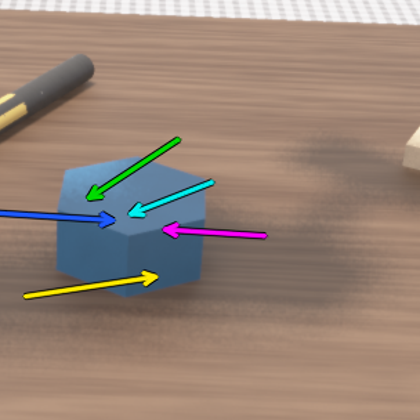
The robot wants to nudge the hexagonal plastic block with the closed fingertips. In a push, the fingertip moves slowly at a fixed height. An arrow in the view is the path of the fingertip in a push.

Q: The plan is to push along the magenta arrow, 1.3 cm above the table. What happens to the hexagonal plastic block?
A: It slides along with almost no turn.
